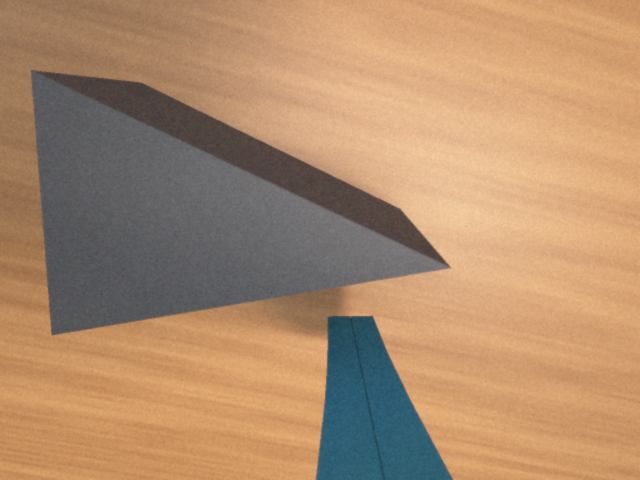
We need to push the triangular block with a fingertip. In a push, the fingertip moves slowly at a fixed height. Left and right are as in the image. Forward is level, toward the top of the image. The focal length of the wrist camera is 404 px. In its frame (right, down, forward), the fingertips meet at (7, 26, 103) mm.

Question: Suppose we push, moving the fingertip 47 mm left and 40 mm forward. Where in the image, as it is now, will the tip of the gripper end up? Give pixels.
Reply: (140, 190)

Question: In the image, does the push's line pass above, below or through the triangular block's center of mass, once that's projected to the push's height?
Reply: Below it

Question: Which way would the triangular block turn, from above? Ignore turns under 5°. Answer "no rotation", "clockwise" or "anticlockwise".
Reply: clockwise
